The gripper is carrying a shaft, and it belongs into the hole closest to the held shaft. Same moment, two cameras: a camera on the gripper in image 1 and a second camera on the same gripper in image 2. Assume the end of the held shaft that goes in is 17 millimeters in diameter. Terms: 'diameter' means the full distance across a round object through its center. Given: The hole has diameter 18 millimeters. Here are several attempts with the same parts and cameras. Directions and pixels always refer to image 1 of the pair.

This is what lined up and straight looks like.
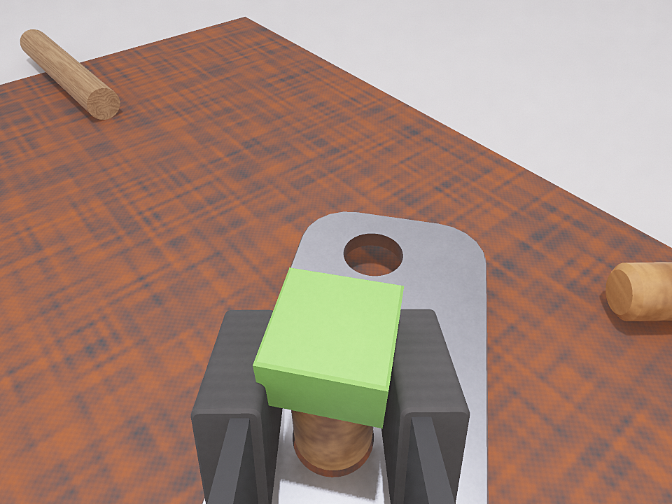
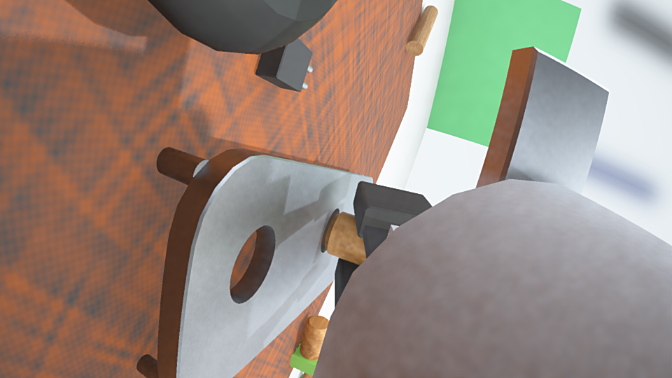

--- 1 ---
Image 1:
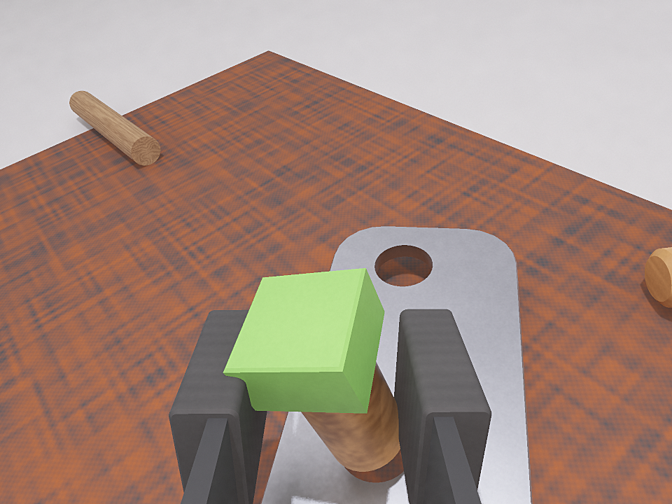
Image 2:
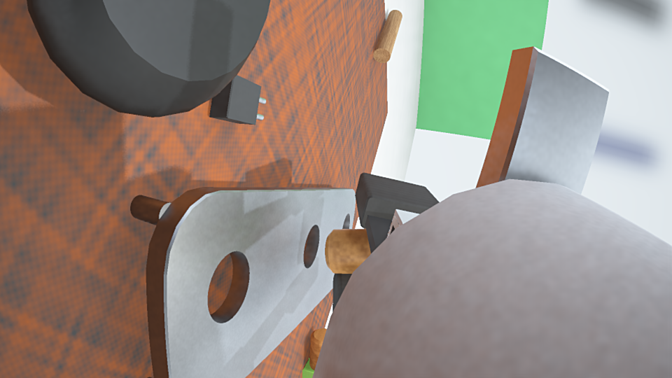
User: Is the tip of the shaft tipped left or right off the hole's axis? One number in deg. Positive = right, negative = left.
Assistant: +11
